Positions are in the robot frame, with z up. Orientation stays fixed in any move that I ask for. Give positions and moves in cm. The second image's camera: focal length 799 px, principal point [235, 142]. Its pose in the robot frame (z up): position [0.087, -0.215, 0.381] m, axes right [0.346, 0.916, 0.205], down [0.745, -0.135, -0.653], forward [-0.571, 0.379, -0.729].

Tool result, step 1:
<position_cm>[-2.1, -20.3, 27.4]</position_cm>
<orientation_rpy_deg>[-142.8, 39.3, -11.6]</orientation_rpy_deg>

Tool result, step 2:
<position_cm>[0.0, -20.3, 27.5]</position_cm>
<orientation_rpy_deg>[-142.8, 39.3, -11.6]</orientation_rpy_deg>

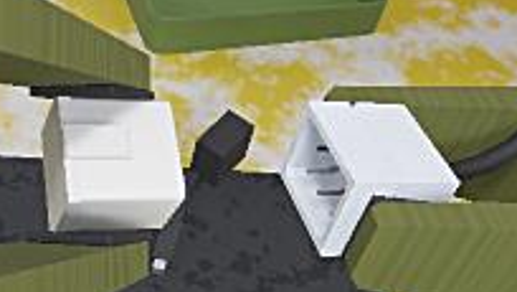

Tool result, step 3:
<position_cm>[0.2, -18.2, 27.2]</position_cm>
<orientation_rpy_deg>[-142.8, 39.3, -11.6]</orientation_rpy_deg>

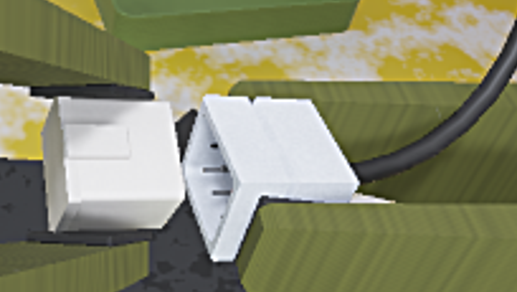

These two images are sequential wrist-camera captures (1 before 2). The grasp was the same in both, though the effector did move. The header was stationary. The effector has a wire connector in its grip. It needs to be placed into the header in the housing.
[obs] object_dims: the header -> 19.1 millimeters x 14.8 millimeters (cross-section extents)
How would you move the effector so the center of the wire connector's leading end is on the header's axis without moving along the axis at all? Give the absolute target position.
[0.5, -18.2, 27.2]
